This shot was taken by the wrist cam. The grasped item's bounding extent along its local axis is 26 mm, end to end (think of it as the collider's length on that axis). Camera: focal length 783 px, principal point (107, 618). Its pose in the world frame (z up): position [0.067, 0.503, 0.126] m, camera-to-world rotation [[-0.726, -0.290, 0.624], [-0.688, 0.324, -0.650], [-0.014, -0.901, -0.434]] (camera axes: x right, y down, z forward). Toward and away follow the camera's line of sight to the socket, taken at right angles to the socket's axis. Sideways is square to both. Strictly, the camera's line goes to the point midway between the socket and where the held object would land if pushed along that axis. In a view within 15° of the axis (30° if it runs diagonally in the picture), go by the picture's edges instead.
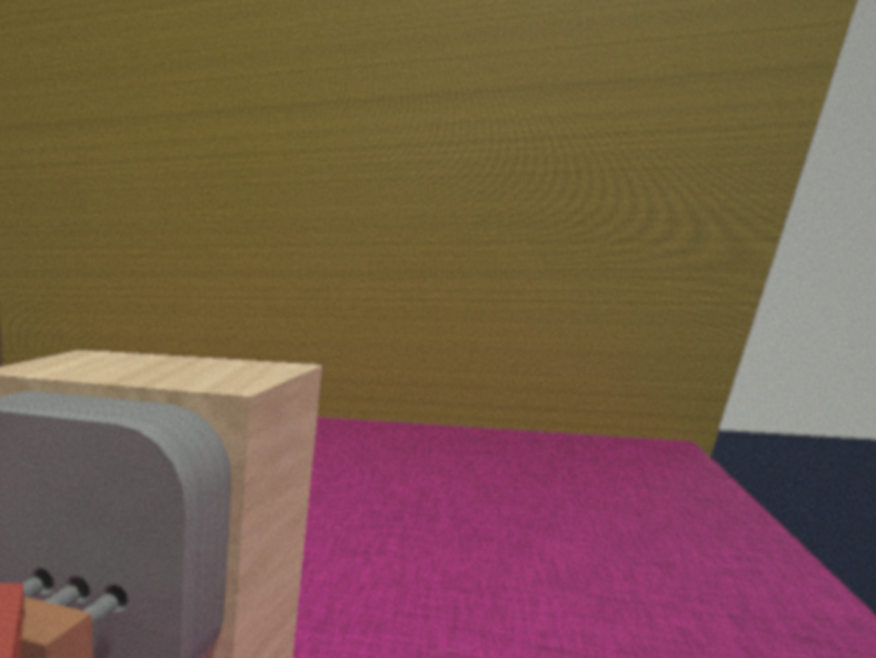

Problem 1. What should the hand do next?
It's lined up and straight, so push it straight in.
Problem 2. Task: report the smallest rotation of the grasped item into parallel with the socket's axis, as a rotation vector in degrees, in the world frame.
[0, 0, 0]
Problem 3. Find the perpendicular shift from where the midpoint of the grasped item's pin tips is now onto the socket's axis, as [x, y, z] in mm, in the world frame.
[0.1, 0.0, 0.0]
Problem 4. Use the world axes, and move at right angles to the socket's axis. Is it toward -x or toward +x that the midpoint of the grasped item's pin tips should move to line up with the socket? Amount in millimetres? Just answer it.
0 mm
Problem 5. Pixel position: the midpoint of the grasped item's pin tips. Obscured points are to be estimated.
(71, 593)
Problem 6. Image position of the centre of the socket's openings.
(78, 589)
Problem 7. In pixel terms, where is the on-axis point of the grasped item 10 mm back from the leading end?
(40, 614)
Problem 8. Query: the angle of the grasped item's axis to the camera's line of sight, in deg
41°
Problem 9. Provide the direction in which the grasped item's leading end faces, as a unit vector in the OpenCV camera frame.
[0.51, -0.38, 0.77]
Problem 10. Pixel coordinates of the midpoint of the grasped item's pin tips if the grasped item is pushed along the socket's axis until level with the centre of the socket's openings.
(78, 589)
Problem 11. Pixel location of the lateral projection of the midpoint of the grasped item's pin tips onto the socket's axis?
(71, 593)
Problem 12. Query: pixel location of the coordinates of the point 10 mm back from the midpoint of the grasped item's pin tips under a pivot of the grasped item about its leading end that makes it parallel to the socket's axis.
(40, 614)
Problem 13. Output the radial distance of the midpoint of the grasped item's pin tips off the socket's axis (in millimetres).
0 mm
